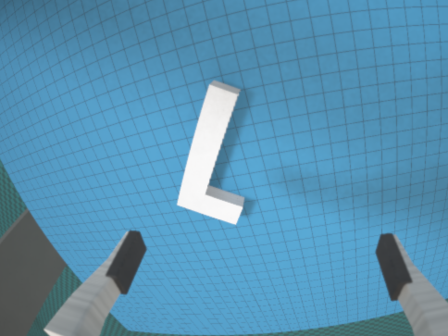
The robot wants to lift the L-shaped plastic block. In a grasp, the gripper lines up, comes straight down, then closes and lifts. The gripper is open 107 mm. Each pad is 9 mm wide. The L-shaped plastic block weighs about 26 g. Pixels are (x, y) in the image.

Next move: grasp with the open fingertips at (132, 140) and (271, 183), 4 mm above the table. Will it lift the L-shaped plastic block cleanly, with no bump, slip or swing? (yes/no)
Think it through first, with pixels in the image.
Way in: clear.
The fingers overlap it by 8 mm from their tips.
Width at the pads: 17 mm
Once gripped, the pads press on it head-on.
Weight: about 26 g
Center of mass: (208, 165), 5 mm horizontally from the middle of where it's gripped
The pads can hold that.
Answer: yes
